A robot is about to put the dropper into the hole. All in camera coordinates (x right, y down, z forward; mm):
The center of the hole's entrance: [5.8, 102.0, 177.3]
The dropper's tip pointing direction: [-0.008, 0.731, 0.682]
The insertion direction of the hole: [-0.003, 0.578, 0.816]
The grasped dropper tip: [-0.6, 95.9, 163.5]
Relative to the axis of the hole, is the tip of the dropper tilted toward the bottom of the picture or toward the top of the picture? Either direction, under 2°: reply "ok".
Down
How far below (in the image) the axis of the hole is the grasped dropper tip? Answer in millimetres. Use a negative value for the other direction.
3
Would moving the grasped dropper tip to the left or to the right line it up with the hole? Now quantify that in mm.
Right, 7 mm
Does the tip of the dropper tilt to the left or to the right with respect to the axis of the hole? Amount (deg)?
Left, 0.3°
